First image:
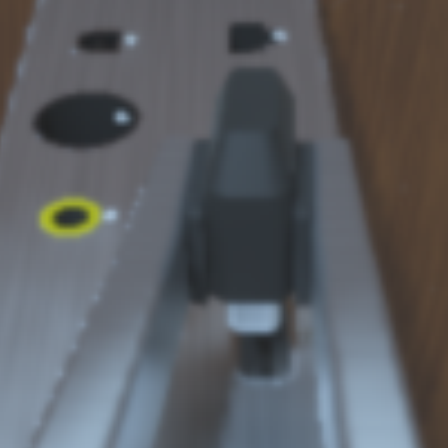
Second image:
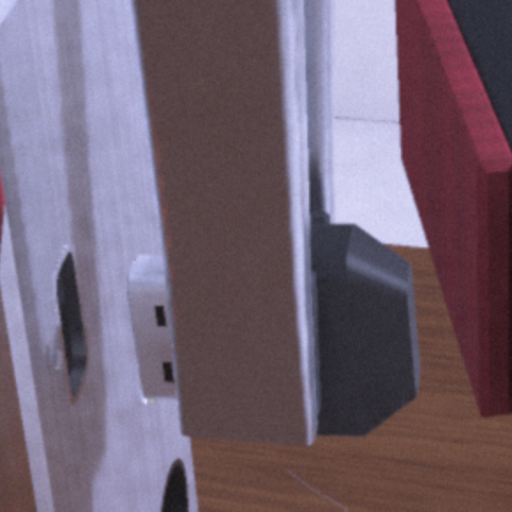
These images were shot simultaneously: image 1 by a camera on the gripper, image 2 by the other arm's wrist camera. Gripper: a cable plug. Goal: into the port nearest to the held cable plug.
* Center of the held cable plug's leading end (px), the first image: [256, 290]
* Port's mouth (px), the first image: [264, 337]
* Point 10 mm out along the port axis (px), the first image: [263, 282]
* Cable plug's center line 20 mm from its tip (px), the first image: [253, 172]
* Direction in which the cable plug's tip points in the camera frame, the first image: [0.01, 0.91, 0.42]
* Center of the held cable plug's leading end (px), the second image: [140, 327]
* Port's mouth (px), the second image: [71, 323]
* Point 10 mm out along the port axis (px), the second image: [156, 327]
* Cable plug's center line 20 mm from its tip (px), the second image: [314, 329]
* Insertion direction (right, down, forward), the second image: [-0.98, 0.02, 0.20]
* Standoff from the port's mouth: 8 mm
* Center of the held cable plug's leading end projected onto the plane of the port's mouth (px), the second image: [74, 324]
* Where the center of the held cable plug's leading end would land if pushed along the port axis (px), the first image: [257, 333]
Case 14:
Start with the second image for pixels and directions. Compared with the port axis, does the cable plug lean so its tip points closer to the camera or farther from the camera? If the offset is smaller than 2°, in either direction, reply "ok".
ok
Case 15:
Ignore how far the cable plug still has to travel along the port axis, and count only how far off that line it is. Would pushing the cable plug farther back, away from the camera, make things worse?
Yes
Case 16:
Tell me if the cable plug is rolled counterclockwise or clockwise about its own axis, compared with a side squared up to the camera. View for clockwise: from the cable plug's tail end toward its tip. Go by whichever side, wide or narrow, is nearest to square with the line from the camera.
Counterclockwise
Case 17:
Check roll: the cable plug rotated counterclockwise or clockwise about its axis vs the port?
Clockwise
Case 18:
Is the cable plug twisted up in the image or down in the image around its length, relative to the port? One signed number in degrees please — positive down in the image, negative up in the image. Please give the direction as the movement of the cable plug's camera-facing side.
-5
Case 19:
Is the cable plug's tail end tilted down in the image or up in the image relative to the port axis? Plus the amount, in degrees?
2° up
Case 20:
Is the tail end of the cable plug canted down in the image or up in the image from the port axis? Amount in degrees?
2° up
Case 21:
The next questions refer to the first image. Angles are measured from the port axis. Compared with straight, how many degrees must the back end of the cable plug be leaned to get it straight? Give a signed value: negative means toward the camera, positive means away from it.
+2°
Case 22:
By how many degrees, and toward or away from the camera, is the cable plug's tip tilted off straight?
2 degrees, away from the camera.
